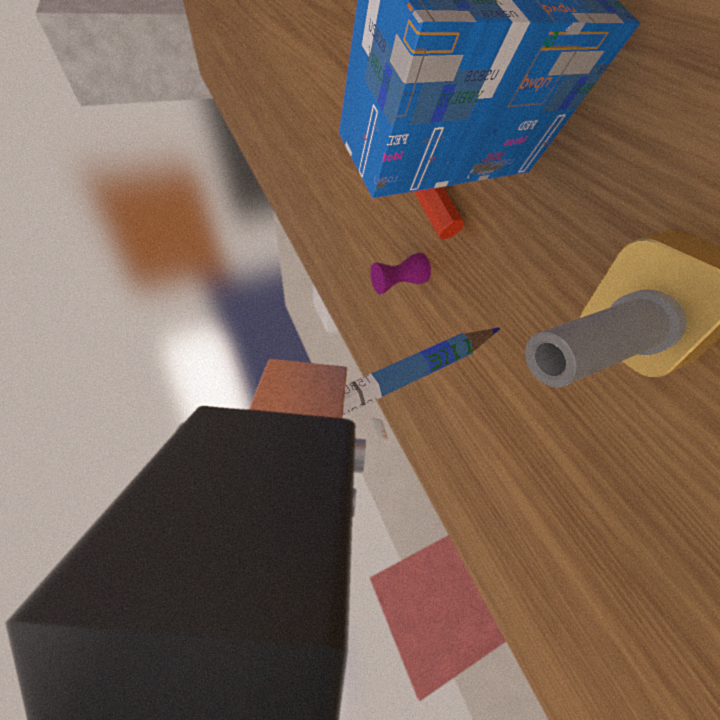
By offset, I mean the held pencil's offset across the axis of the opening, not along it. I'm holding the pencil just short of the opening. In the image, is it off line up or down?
up
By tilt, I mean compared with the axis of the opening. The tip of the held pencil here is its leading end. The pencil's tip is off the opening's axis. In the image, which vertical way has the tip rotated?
Up
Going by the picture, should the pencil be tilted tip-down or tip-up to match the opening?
tip-down
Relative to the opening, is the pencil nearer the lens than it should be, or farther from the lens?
Farther
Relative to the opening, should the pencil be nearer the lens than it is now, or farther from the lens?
Nearer
